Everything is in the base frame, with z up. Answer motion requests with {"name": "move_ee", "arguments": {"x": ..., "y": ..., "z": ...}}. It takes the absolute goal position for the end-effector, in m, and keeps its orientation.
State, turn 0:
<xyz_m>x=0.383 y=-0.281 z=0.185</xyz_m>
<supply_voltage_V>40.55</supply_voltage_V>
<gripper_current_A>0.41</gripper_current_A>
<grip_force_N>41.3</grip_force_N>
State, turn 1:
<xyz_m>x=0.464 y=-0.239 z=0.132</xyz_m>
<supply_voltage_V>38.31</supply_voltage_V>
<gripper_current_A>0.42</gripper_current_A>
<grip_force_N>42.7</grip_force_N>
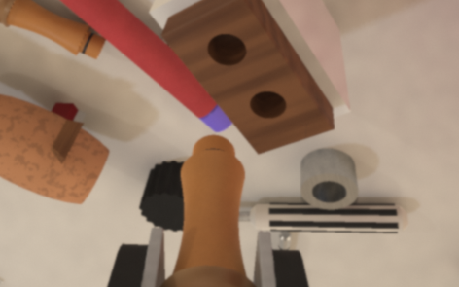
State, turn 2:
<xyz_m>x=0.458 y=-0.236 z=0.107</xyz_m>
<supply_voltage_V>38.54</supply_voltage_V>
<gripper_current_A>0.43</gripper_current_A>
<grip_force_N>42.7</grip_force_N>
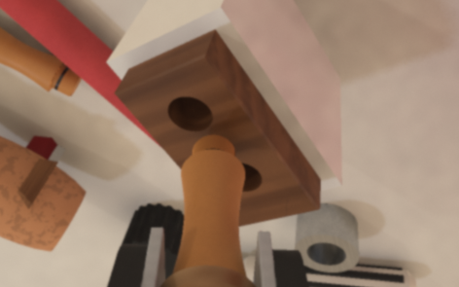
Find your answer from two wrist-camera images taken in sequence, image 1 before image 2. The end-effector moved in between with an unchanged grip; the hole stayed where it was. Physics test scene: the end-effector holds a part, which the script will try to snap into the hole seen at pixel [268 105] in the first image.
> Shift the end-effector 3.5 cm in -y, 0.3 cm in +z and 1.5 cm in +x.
{"name": "move_ee", "arguments": {"x": 0.473, "y": -0.271, "z": 0.110}}
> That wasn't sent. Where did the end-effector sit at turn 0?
x=0.383 y=-0.281 z=0.185
